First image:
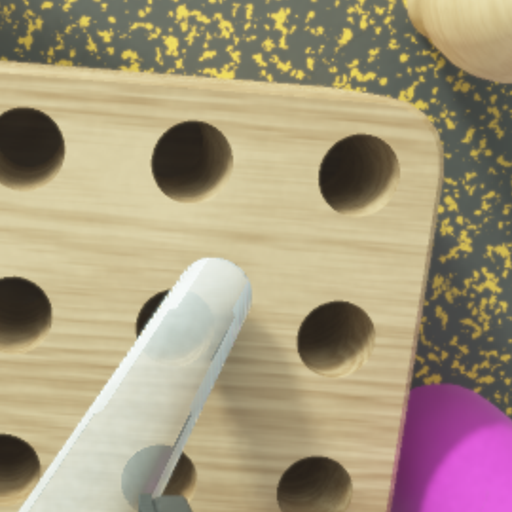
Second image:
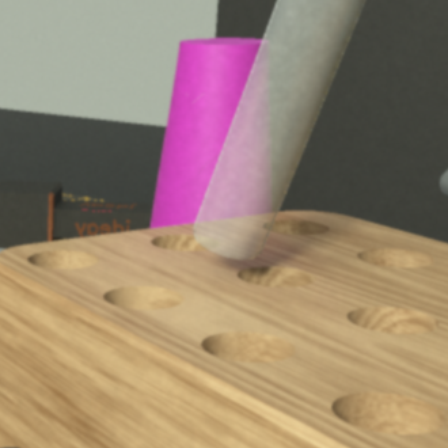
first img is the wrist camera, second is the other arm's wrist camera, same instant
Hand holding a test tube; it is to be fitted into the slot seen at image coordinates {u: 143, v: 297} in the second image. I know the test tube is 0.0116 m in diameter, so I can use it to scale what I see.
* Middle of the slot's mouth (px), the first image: [192, 162]
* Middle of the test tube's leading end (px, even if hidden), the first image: [215, 293]
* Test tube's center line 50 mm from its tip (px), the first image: [144, 416]
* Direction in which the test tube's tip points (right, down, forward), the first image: [0.27, -0.39, 0.88]
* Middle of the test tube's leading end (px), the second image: [225, 244]
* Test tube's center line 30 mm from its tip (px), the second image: [296, 63]
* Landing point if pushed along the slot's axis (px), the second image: [223, 274]
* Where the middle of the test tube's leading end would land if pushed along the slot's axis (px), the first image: [211, 287]

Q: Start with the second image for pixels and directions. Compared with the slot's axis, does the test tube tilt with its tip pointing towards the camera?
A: No

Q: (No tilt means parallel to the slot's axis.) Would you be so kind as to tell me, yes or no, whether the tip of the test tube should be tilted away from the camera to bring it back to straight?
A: No

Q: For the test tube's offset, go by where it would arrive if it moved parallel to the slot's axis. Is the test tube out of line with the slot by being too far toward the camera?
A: No

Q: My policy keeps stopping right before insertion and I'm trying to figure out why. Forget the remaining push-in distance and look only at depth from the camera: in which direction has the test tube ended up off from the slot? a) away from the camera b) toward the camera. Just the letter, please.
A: a

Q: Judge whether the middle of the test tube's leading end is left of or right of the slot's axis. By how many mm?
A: Right, 12.1 mm

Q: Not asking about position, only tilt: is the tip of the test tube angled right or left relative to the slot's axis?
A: Left
